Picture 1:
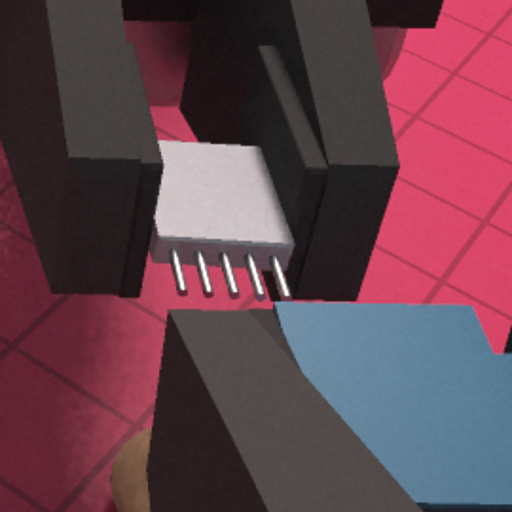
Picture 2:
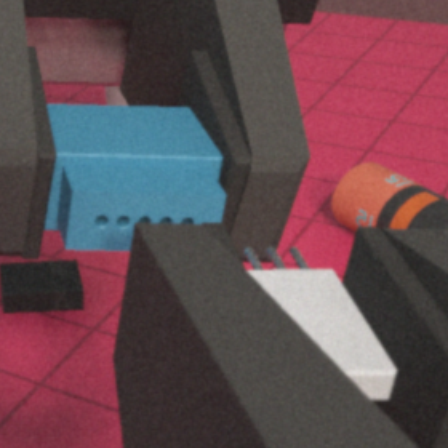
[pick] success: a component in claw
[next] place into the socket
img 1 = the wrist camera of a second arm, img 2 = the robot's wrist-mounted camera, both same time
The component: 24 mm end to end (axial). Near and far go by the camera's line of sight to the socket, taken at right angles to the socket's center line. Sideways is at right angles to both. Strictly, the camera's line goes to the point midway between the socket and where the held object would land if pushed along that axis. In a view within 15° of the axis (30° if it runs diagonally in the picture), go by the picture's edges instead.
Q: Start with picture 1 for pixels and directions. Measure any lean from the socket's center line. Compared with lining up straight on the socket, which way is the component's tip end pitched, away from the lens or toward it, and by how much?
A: Toward the lens, 3°
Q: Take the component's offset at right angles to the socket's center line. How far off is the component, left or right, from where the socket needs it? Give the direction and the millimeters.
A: 10 mm left
